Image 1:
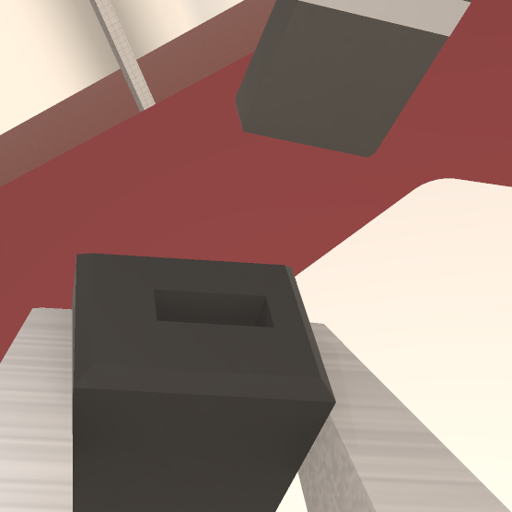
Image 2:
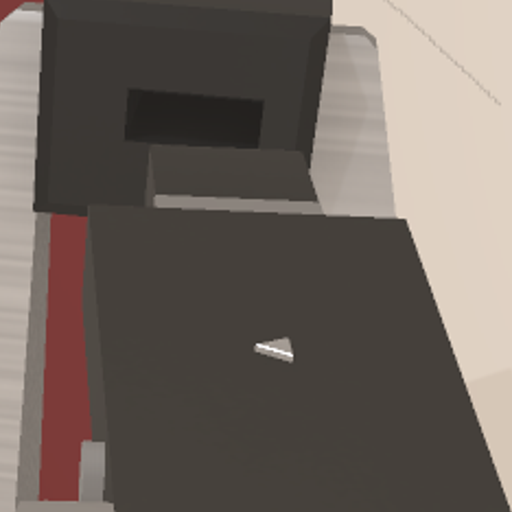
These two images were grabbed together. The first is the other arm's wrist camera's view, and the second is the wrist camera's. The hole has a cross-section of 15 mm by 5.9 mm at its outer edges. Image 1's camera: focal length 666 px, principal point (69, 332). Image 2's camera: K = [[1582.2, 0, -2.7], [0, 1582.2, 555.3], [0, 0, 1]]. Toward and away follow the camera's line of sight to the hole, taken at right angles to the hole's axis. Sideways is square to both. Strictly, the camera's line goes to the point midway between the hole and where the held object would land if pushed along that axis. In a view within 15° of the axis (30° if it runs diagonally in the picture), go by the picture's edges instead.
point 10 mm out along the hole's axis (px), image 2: (185, 147)
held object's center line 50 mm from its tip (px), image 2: (276, 433)
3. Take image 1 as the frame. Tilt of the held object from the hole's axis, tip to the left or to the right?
left
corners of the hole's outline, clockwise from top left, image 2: (128, 87), (264, 100), (257, 153), (124, 140)
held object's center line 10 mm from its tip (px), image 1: (349, 39)
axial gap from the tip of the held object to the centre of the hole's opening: 24.1 mm
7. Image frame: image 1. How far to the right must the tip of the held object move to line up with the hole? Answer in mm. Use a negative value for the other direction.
-3.5
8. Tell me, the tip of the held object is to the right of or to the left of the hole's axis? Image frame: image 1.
right
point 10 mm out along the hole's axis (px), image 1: (230, 246)
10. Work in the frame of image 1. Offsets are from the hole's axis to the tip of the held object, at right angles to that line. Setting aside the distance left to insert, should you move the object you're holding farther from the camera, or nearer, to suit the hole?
Nearer
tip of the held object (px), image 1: (301, 131)
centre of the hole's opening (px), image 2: (193, 120)
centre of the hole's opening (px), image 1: (212, 308)
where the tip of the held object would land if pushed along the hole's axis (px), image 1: (244, 298)
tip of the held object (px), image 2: (222, 174)
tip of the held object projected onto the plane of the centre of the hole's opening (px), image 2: (236, 104)
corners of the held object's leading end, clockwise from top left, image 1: (235, 105), (354, 130), (367, 157), (243, 131)
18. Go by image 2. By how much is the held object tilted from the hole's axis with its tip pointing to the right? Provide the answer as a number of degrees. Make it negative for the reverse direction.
-9
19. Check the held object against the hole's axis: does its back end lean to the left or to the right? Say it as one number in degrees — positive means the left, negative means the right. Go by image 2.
-9
